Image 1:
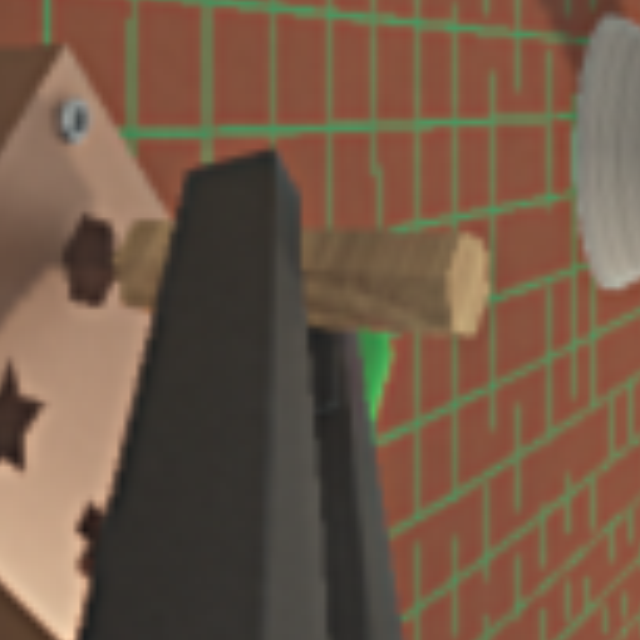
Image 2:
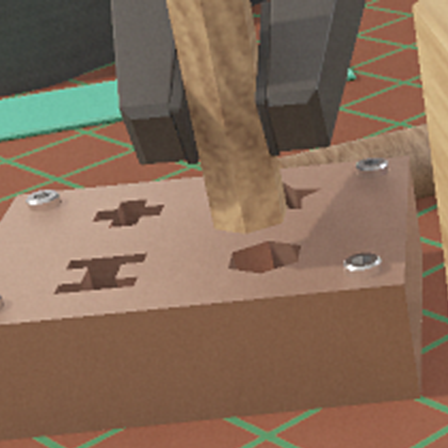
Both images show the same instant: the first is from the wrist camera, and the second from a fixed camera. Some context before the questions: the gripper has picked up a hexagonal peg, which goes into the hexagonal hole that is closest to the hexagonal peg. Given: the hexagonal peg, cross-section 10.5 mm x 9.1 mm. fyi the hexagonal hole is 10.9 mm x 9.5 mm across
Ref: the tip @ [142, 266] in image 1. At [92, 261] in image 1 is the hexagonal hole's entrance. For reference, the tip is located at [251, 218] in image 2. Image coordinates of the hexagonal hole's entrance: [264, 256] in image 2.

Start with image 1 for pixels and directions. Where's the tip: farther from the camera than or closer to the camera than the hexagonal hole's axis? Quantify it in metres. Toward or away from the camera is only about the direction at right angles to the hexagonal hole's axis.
Farther, 0.0008 m

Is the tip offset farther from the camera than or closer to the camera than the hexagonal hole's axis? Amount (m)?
Farther, 0.0008 m

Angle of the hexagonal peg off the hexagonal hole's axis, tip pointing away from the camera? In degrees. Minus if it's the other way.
0.6

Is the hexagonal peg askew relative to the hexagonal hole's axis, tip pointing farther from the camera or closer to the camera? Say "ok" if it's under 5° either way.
ok
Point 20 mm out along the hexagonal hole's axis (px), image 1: [257, 273]
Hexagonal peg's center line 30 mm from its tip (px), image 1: [406, 282]
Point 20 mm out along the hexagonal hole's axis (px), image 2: [235, 112]
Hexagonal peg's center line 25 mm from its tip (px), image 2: [214, 28]
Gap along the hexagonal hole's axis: 0.0058 m
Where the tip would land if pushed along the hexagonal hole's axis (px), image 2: [259, 258]
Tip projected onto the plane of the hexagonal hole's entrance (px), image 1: [96, 263]
